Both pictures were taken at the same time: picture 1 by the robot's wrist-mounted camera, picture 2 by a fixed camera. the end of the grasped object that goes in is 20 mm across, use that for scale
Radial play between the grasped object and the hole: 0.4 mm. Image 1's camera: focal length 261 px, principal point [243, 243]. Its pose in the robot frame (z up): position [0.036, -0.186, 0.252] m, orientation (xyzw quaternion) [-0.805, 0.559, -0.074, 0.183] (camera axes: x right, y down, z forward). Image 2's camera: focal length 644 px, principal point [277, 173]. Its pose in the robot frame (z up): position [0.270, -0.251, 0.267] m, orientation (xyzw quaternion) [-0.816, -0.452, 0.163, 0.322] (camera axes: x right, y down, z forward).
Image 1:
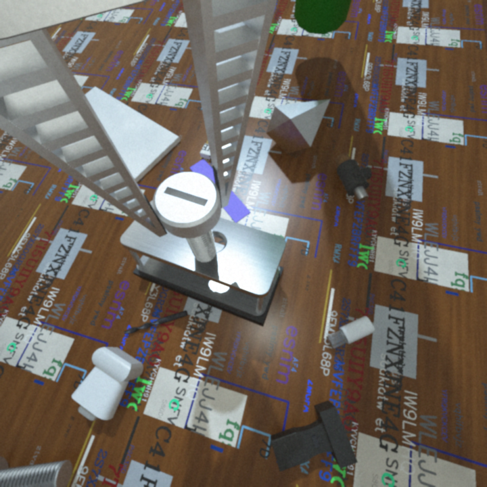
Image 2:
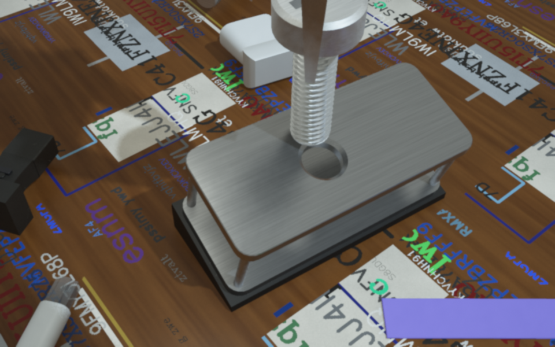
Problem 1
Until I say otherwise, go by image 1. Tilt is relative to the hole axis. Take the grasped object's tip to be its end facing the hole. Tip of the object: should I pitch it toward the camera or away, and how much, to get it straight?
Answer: Toward, 11°
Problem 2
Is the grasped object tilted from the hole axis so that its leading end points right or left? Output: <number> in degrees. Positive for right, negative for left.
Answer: 3
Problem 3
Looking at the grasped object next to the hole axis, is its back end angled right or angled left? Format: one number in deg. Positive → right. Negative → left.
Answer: -3
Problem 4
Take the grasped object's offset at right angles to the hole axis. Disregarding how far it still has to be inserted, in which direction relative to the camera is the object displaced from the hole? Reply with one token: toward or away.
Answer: toward
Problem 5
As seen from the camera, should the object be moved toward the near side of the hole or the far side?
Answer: far
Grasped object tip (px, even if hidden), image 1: [205, 251]
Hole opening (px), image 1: [213, 242]
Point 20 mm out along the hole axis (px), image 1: [211, 227]
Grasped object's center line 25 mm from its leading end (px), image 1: [200, 239]
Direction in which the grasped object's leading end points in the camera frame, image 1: [0.00, 0.41, 0.91]
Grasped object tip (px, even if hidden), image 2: [310, 131]
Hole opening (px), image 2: [323, 158]
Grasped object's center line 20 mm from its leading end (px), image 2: [312, 103]
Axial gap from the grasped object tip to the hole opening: 4 mm
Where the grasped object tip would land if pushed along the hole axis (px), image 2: [308, 135]
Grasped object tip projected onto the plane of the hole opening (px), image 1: [205, 254]
